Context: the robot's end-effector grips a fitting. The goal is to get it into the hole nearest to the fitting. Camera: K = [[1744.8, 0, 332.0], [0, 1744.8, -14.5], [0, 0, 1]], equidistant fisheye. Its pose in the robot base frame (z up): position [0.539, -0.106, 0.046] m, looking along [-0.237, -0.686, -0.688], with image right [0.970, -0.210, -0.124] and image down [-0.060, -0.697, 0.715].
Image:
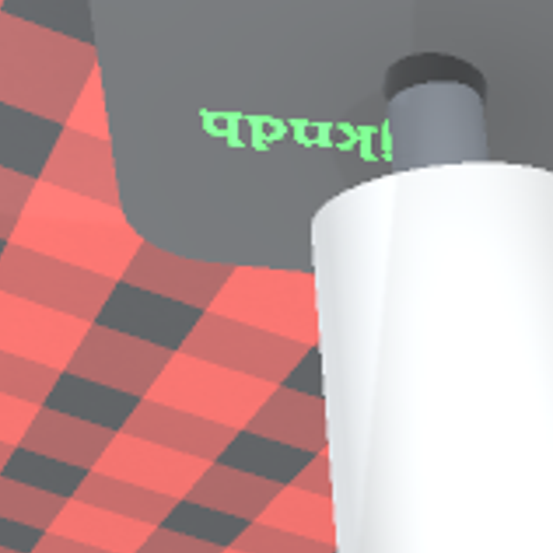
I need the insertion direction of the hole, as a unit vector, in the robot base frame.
[0.00, 0.00, -1.00]

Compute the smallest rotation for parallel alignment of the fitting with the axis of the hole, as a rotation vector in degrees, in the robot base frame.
[-17, -8, 0]

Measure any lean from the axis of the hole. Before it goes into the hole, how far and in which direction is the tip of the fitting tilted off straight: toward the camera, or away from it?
15° toward the camera

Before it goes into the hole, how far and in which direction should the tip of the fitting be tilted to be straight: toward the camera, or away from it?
15° away from the camera

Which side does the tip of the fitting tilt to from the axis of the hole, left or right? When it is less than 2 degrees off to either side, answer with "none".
Left

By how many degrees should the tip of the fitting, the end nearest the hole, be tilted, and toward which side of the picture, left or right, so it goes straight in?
12° to the right

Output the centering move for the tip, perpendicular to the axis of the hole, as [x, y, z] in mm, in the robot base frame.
[0.0, 0.0, 0.0]

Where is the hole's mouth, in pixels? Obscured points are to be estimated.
(435, 89)

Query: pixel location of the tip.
(433, 101)

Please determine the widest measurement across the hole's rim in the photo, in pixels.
107 px

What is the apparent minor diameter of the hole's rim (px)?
70 px

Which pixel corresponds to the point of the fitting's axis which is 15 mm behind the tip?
(461, 349)

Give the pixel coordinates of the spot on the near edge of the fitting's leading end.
(438, 80)

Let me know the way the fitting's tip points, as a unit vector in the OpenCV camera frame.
[-0.08, -0.87, 0.49]

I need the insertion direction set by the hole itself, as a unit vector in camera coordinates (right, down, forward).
[0.12, -0.71, 0.69]

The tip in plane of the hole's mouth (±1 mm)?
Yes

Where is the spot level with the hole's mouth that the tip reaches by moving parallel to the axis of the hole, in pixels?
(435, 89)

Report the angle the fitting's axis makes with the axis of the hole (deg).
19 degrees
